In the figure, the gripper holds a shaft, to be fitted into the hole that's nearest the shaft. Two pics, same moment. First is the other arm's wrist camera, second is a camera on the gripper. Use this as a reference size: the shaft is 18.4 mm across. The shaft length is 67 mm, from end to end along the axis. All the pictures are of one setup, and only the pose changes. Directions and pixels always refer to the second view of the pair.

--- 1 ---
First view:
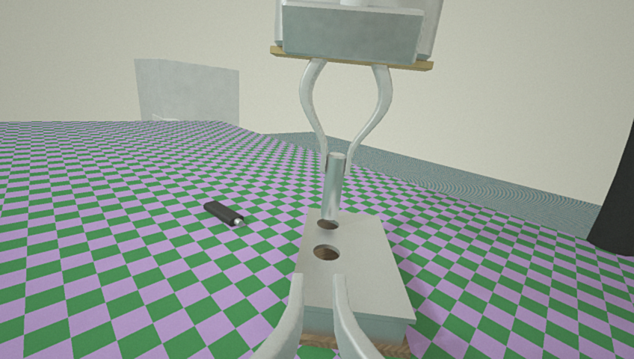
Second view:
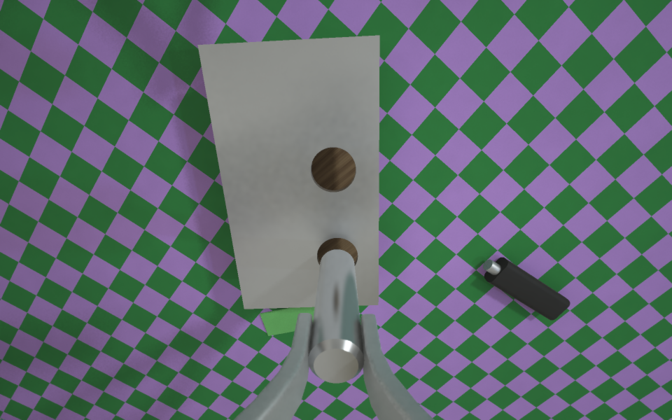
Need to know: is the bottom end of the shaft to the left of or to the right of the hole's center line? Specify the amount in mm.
0.0 mm
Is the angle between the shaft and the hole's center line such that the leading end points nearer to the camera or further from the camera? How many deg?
0 degrees
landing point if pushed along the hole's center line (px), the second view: (337, 256)

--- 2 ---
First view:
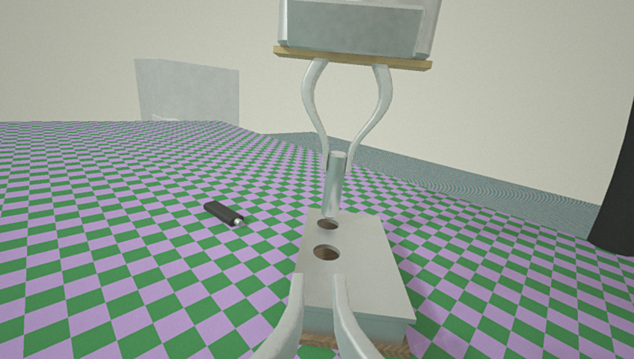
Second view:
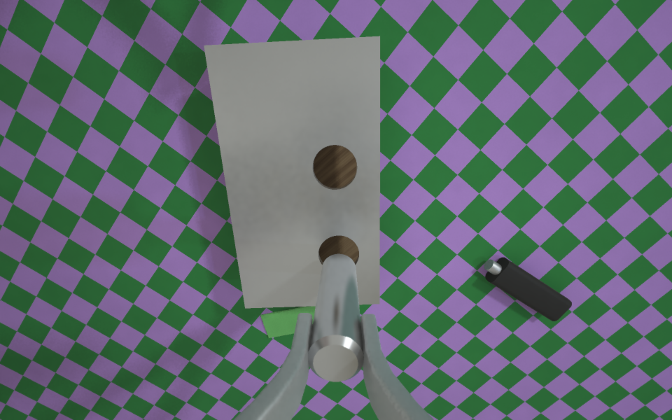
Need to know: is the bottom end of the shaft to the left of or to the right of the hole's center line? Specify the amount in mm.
0.1 mm right
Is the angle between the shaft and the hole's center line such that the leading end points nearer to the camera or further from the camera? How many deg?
1 degree further
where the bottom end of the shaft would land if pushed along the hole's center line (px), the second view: (338, 260)

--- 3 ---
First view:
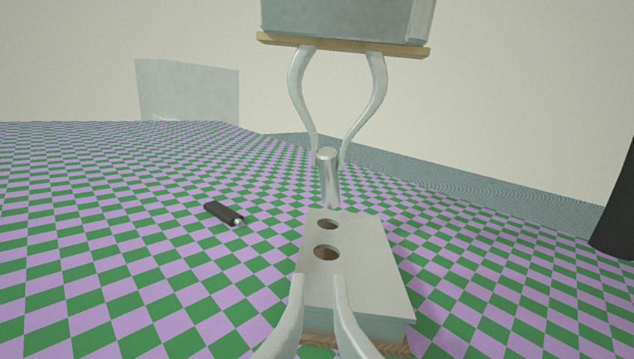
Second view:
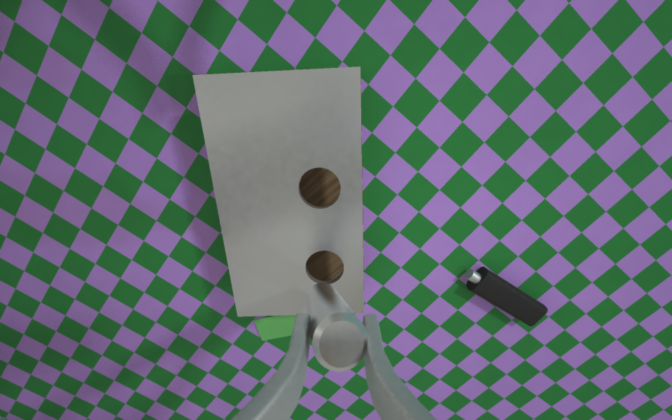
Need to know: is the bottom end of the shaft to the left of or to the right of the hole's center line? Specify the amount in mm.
0.0 mm
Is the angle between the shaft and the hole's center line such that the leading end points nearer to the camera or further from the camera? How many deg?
25 degrees further
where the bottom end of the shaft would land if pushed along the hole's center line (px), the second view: (323, 279)

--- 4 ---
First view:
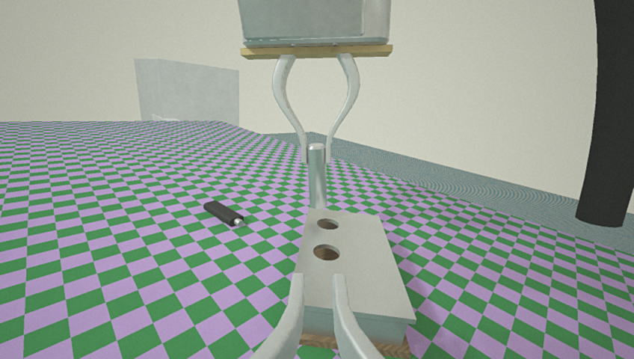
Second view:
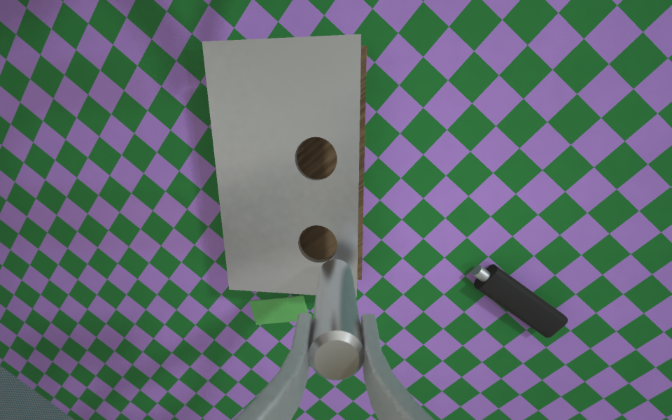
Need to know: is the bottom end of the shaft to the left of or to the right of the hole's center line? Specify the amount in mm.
15.2 mm right
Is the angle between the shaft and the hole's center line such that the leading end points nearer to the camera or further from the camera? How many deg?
6 degrees further
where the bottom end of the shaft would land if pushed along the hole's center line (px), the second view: (338, 263)
